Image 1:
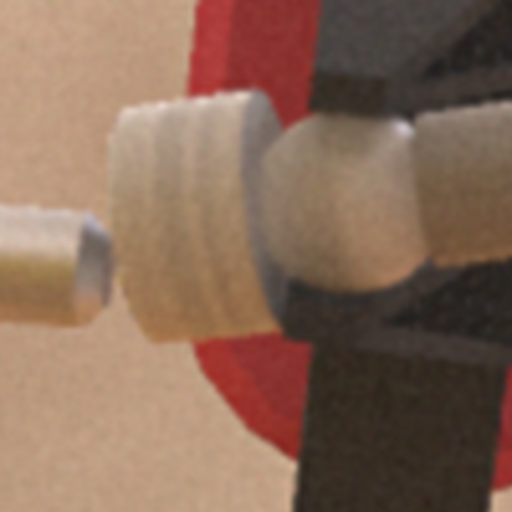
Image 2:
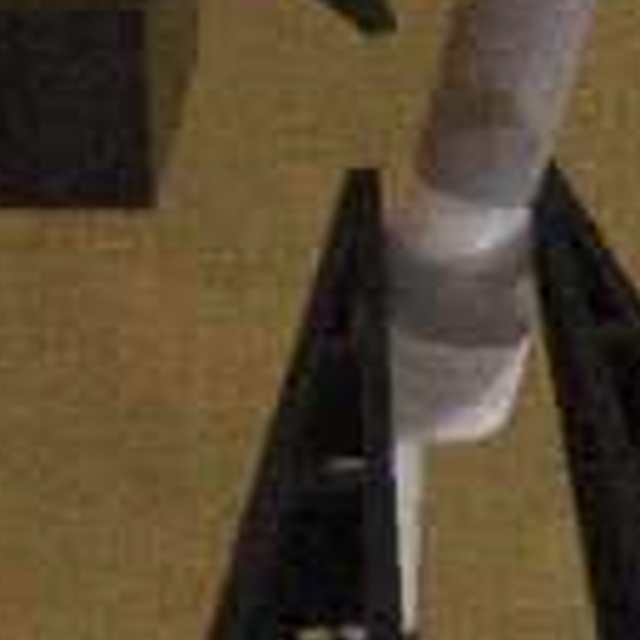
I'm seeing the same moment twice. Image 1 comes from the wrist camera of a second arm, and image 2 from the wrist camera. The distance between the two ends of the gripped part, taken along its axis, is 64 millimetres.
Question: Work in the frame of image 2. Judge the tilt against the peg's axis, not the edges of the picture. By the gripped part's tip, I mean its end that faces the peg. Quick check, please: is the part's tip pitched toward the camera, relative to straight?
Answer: Yes
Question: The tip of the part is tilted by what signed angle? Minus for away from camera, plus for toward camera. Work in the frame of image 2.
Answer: +6°
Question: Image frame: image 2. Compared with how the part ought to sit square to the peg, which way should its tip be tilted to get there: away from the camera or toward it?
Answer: Away from the camera
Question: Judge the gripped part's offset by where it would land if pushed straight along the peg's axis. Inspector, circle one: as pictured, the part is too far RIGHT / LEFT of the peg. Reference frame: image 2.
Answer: Right
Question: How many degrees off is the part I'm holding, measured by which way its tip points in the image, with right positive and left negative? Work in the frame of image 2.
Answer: -11°
